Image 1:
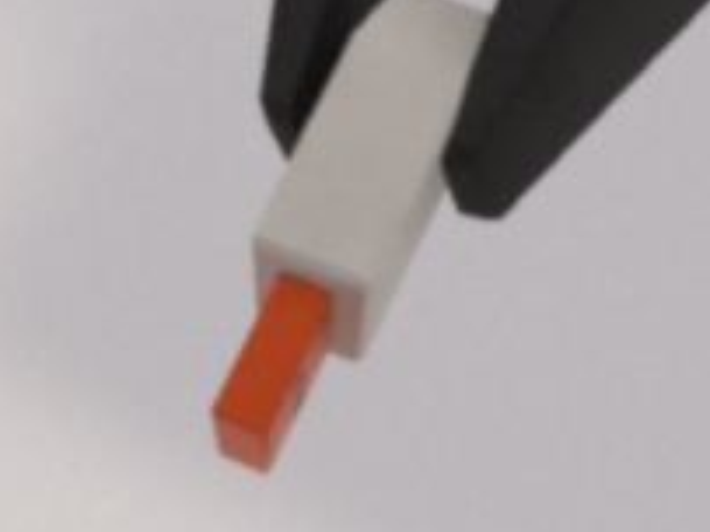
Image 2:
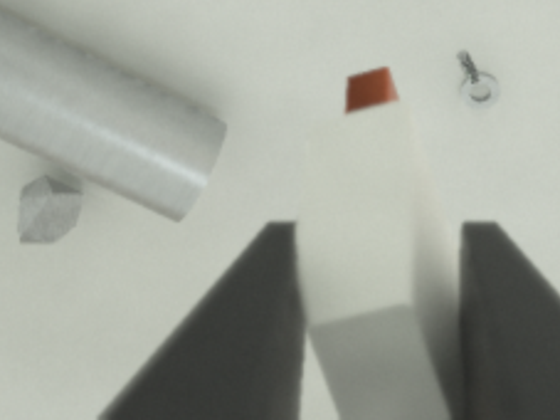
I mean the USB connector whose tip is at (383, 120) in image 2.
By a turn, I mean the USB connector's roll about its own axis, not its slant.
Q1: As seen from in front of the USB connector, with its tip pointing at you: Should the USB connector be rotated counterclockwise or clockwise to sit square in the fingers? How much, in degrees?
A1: 17 degrees counterclockwise
